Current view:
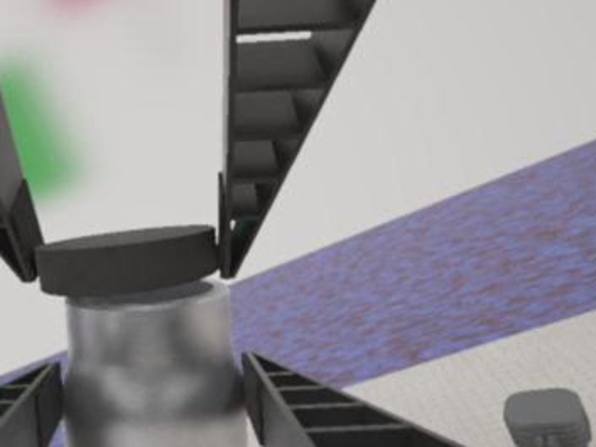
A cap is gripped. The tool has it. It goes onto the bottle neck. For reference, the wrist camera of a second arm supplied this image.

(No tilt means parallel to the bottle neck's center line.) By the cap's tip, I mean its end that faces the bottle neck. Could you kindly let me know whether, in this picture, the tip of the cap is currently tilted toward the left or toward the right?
The tip is tilted toward the right.
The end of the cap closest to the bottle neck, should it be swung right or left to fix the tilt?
It should be swung left.
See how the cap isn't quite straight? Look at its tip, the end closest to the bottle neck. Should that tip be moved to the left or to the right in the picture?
Left
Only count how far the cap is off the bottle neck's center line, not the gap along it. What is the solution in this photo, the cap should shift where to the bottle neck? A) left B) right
B
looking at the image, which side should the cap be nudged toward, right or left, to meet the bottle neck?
right
